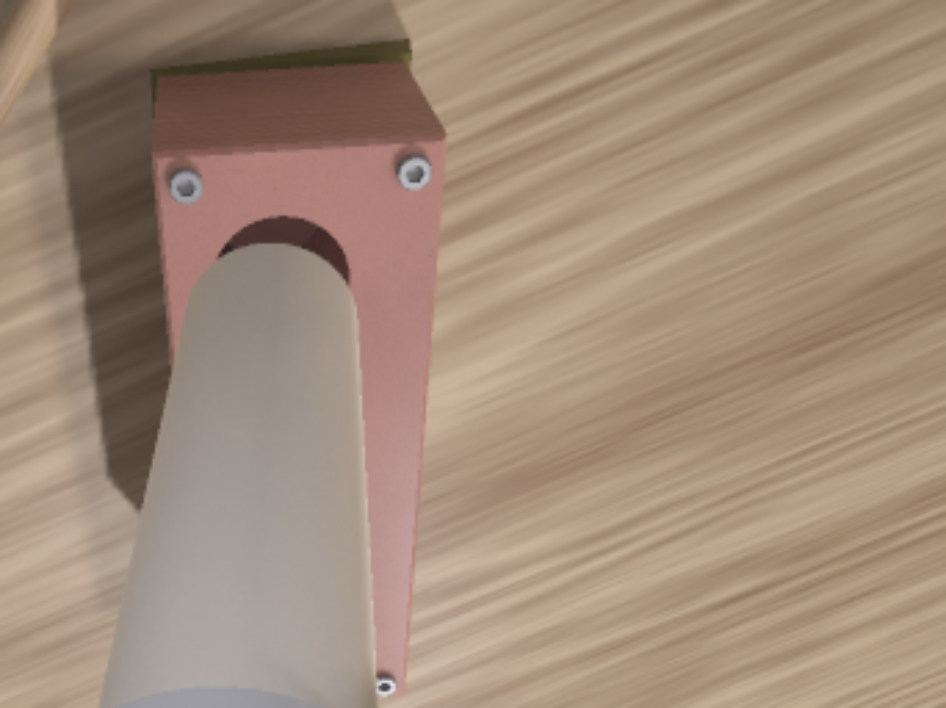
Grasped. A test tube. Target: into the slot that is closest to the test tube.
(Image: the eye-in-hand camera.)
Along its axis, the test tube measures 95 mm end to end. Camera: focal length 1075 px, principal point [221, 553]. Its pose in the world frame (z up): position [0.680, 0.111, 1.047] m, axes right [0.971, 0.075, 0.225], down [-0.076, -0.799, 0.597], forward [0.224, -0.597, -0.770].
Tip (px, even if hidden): [271, 322]
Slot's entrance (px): [280, 284]
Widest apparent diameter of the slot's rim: 139 px
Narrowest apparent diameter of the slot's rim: 129 px
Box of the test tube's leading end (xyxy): [194, 249, 348, 389]
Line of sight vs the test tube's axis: 27°
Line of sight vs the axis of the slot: 25°
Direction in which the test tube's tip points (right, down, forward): [0.07, -0.63, 0.78]
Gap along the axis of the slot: 43 mm
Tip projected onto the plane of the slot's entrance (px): [256, 212]
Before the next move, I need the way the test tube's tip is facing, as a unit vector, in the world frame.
[0.29, 0.04, -0.95]
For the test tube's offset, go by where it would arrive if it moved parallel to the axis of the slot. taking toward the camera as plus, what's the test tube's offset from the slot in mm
+14 mm
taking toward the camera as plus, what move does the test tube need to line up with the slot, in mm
-14 mm
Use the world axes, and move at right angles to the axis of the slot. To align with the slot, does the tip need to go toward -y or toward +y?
-y
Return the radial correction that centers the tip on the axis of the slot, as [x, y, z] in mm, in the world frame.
[5.5, -13.1, 0.8]
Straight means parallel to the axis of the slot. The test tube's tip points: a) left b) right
b
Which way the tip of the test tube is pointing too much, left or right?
It points too much to the right.
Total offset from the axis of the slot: 14 mm
